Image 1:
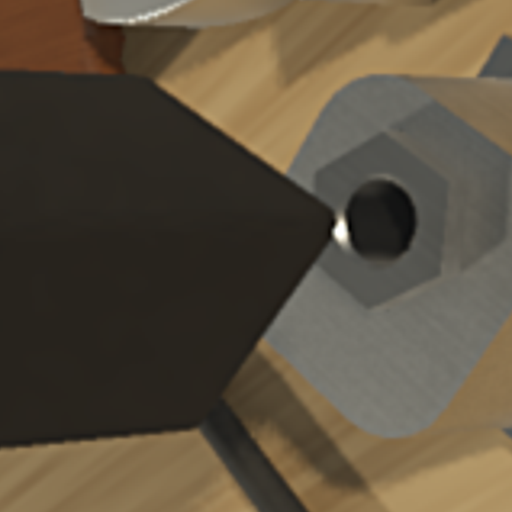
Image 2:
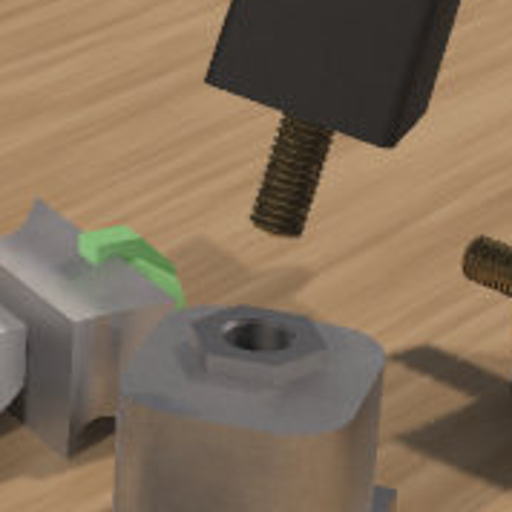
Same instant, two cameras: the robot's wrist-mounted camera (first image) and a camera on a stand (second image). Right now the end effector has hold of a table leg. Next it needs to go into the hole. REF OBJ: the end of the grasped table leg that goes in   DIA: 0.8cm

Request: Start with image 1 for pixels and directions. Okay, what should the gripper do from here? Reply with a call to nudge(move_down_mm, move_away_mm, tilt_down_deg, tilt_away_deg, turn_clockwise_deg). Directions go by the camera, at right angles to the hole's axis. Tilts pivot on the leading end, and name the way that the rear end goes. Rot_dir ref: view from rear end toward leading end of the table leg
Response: nudge(-2.8, 0.1, 0, 14, 0)

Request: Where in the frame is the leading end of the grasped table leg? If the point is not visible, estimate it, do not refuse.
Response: (262, 249)

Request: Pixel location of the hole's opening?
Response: (375, 221)

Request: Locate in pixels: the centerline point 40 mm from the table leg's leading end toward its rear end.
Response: (42, 254)

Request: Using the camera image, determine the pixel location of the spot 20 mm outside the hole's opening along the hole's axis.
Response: (245, 223)

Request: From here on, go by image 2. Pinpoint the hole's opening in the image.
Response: (258, 334)

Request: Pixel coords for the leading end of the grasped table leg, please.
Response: (274, 228)

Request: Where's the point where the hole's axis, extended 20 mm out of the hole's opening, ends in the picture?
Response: (268, 204)

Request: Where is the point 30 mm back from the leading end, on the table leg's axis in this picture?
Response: (340, 25)

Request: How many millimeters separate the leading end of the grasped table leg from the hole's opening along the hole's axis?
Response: 17.6 mm

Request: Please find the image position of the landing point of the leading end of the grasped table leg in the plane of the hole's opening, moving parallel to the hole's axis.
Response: (266, 343)

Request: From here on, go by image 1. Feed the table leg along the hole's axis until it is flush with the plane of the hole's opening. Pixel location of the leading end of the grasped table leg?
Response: (376, 246)

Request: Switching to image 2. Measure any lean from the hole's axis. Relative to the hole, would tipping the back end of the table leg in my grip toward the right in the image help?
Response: No

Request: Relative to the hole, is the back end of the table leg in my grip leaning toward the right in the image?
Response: Yes
